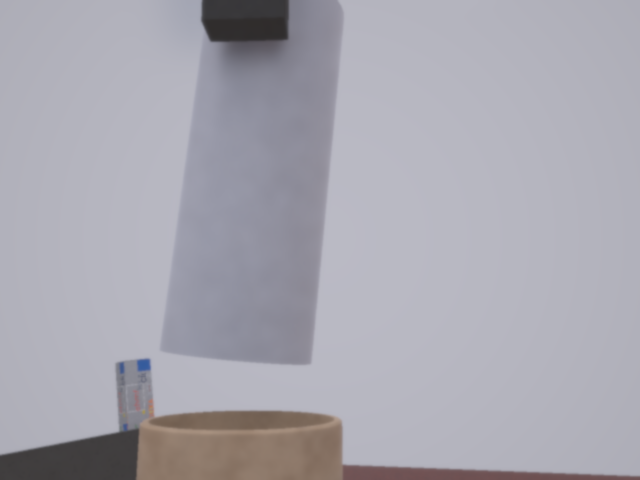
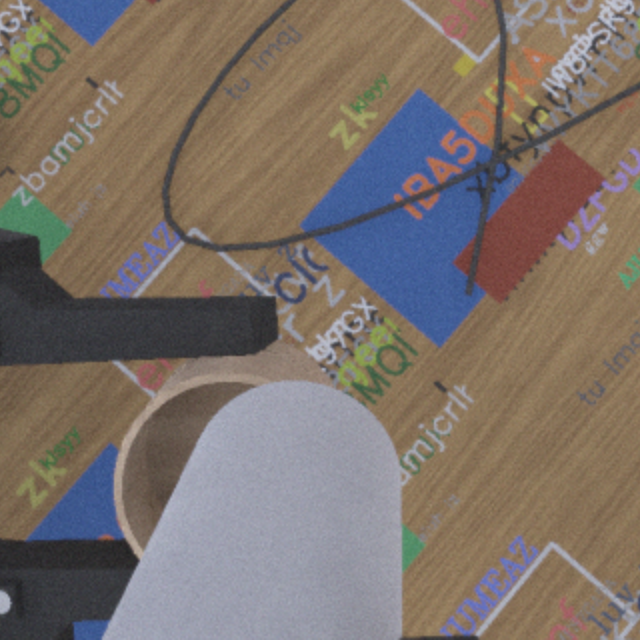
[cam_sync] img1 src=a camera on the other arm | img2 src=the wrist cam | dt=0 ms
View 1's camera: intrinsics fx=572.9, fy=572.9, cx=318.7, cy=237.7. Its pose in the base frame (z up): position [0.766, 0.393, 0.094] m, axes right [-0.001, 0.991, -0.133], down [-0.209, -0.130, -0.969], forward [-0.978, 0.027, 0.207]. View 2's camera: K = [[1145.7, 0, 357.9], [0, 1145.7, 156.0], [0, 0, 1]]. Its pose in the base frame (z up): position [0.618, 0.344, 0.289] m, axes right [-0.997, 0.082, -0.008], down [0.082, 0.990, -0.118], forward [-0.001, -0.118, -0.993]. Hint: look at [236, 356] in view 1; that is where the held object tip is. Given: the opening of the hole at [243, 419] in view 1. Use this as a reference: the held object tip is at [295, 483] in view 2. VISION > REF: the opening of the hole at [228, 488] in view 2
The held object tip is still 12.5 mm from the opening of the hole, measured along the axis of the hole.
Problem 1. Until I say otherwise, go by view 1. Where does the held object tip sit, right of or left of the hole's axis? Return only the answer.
Left

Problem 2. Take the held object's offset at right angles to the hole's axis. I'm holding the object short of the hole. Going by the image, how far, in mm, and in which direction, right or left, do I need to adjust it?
2 mm, right
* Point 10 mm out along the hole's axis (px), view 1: [244, 368]
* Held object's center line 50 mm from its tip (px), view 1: [260, 148]
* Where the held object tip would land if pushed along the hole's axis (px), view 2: [299, 461]

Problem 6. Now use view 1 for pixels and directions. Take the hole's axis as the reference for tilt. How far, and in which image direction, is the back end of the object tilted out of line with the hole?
5° to the right

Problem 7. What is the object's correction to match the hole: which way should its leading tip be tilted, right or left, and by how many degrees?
Right, 5 degrees

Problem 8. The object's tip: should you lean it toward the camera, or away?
toward
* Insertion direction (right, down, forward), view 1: [0.00, 0.98, -0.20]
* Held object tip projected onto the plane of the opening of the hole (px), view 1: [234, 413]
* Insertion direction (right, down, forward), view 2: [0.00, -0.02, 1.00]

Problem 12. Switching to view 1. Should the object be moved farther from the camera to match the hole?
No

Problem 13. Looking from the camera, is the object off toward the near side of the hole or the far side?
Far side
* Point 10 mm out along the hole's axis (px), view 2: [221, 506]
